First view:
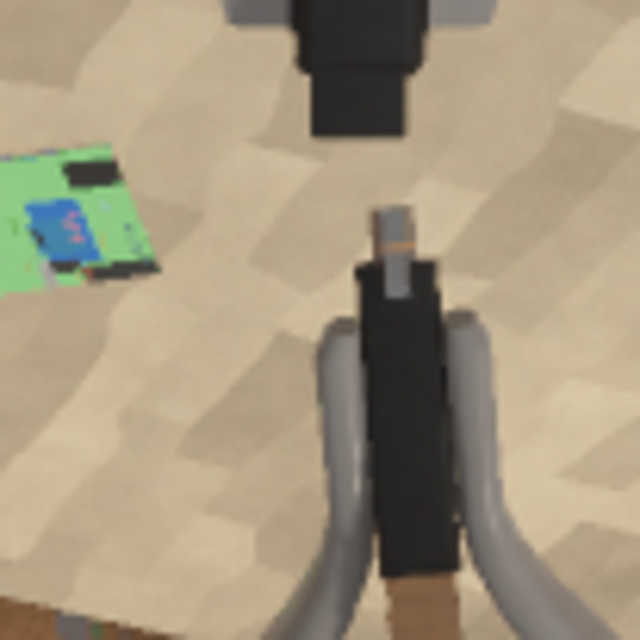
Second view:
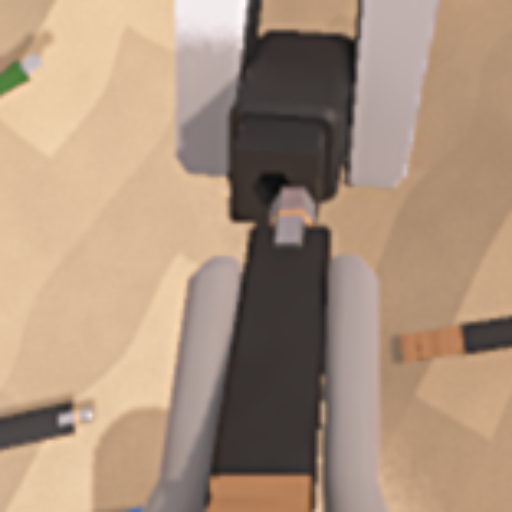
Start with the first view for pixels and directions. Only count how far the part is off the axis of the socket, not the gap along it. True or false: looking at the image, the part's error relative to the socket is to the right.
True
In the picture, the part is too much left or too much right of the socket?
Too much right
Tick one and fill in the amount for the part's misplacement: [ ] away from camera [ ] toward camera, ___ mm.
Toward camera, 3 mm
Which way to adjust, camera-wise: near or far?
Far.
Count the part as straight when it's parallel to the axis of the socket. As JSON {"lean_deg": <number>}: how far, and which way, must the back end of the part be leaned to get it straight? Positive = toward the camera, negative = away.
{"lean_deg": 3}
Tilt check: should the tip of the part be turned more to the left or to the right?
right
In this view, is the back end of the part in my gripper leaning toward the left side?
No
